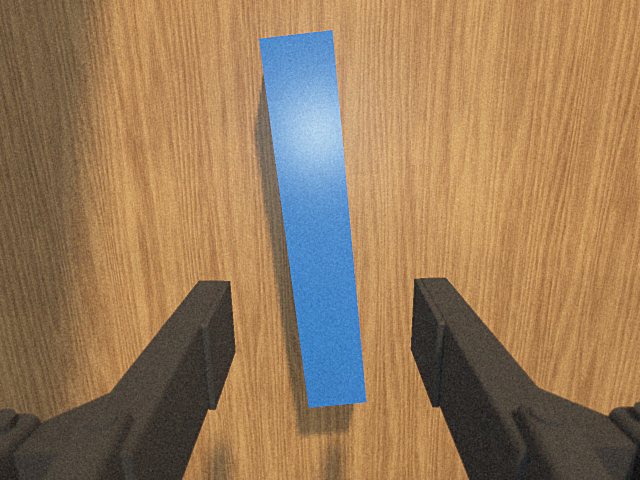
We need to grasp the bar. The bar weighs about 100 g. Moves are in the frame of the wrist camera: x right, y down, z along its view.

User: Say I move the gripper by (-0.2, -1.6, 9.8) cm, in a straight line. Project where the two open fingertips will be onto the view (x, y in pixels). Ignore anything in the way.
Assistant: (267, 252) and (368, 251)

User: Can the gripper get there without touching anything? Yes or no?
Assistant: No
